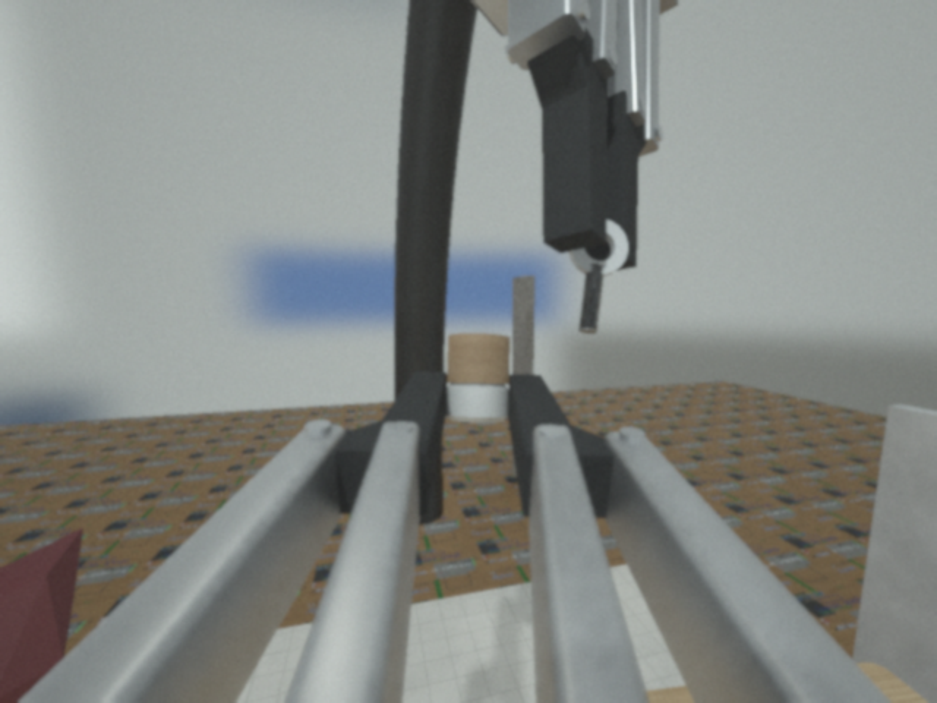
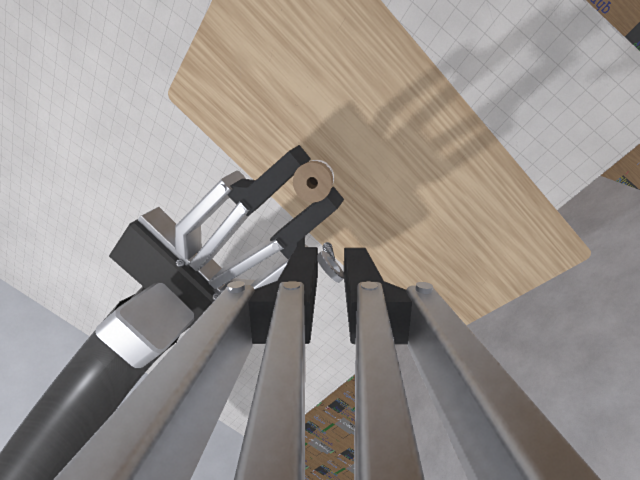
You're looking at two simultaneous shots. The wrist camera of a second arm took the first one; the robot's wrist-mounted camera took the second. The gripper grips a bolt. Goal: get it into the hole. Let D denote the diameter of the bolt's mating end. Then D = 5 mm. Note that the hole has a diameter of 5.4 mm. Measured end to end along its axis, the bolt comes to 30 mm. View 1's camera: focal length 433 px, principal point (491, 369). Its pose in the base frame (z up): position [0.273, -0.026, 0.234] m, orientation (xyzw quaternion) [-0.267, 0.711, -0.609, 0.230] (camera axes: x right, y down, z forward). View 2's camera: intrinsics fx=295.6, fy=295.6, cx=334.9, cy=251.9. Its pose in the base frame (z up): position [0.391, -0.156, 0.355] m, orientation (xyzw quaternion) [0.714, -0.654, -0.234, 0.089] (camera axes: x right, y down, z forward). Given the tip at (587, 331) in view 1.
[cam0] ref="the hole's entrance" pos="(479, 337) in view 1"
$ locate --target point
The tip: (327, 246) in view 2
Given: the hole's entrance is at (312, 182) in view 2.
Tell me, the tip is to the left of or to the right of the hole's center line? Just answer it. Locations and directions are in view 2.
right
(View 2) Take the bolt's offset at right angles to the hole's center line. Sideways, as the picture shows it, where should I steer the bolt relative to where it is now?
Further left
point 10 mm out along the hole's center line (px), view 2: (309, 185)
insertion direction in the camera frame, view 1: [-0.03, 1.00, -0.04]
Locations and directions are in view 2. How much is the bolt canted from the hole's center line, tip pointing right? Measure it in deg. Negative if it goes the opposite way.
-8
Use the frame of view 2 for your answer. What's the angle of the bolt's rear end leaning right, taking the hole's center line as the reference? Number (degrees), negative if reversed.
8
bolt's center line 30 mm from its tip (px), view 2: (332, 274)
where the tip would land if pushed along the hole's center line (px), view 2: (327, 246)
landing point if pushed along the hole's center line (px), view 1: (587, 333)
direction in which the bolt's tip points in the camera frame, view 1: [-0.15, 0.98, -0.13]
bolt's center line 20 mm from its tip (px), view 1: (596, 258)
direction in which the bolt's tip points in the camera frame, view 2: [-0.09, -0.39, 0.92]
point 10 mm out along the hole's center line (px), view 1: (480, 302)
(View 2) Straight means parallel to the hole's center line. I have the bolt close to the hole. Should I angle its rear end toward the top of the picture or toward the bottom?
Top
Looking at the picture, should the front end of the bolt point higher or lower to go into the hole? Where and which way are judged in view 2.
lower
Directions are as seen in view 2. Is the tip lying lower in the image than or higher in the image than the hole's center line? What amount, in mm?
lower, 30.7 mm
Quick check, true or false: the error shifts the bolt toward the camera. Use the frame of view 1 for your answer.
True
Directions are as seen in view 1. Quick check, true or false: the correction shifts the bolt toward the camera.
False
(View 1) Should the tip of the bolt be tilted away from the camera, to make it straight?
Yes
